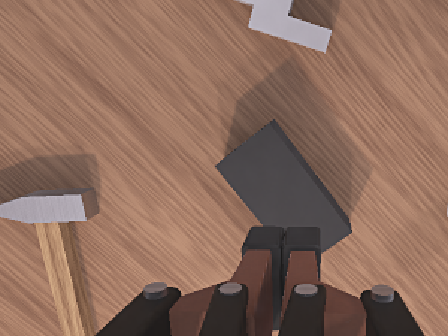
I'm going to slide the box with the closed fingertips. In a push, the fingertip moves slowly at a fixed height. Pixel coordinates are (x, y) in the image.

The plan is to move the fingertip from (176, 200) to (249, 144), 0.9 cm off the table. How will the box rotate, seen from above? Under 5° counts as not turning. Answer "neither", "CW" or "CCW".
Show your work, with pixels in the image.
In the image, it goes mostly right.
The center of mass is at (286, 194).
The push's line passes above the center of mass.
Pushing right, above the center of mass, turns it clockwise.
Answer: CW
